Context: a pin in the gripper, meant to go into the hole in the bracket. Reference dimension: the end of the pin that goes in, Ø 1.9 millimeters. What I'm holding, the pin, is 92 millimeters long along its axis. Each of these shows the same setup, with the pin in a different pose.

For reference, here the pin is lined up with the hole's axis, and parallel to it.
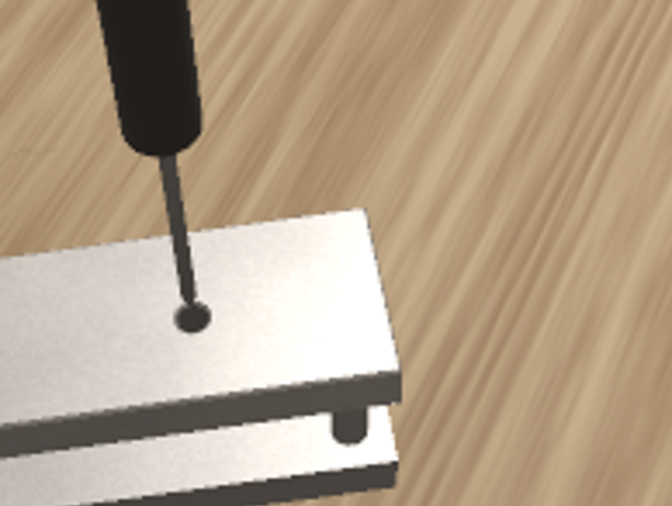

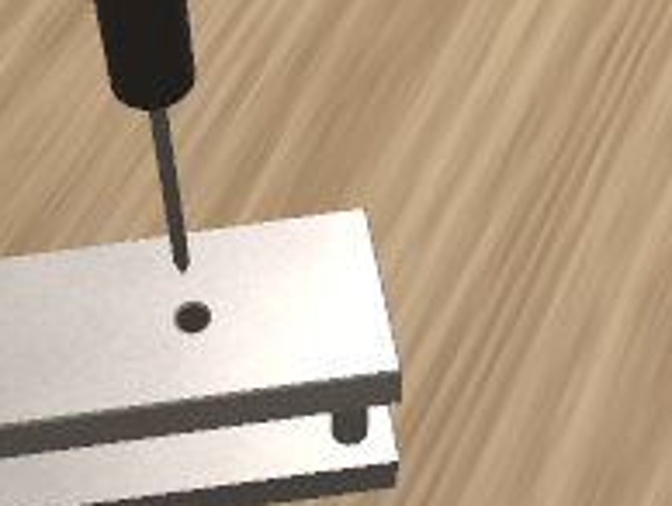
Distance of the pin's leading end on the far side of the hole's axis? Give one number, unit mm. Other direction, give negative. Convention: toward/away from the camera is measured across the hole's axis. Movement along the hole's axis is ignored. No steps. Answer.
0
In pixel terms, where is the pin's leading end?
(183, 274)
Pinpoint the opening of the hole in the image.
(192, 317)
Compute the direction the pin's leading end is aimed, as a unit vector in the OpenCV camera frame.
[0.07, 0.60, 0.80]

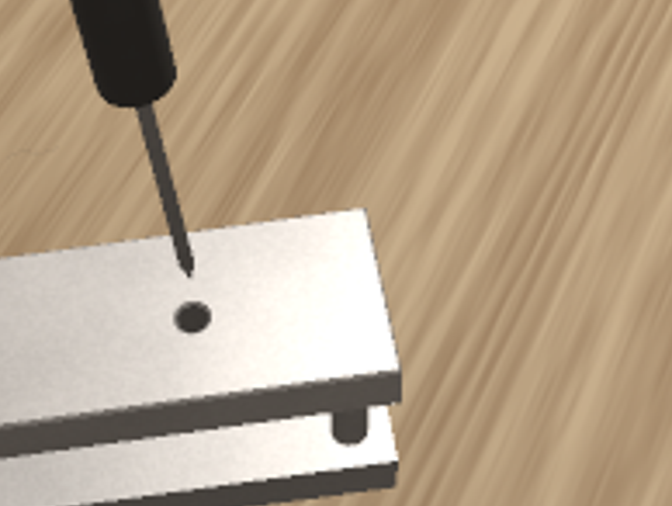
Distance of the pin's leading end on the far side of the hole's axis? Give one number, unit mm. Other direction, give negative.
2
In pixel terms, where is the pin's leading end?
(190, 277)
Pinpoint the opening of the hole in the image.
(192, 317)
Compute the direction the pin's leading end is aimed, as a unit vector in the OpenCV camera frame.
[0.15, 0.63, 0.76]
